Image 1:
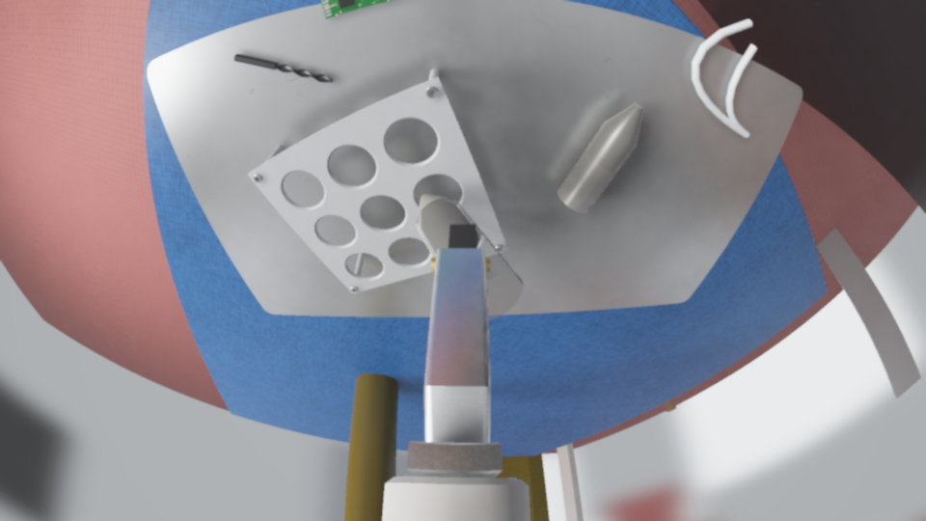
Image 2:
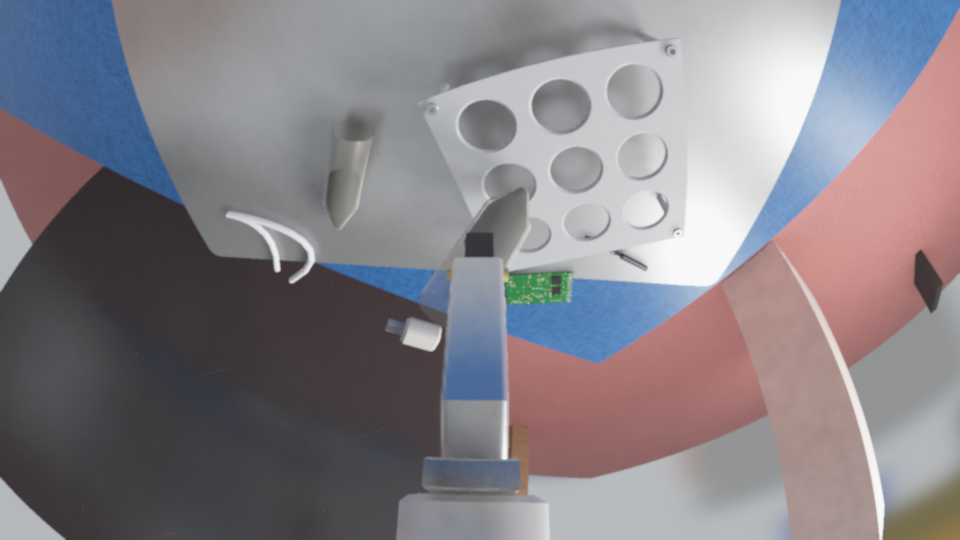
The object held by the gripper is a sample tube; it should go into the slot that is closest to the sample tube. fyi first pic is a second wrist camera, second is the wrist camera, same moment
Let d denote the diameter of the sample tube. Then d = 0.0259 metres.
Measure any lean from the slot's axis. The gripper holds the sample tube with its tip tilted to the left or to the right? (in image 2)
The tip is tilted to the right.
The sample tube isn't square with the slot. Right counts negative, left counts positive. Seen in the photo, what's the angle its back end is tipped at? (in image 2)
22°
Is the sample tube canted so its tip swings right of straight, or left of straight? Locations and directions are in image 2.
Right
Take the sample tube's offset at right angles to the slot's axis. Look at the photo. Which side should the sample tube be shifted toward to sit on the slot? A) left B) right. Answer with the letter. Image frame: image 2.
A
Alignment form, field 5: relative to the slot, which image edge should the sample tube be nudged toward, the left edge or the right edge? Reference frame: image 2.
Left edge
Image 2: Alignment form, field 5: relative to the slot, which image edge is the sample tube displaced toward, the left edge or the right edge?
Right edge
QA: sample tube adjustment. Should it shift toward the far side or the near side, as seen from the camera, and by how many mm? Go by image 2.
Near side, 1.1 mm
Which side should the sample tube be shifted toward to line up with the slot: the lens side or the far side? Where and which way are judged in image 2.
the lens side
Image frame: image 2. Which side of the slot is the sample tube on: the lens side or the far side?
the far side
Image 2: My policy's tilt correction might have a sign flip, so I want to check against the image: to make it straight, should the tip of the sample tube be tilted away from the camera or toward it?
The tip should be tilted away from the camera.
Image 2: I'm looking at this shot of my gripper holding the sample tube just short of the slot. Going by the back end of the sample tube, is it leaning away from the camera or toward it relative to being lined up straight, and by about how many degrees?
Away from the camera, 3°
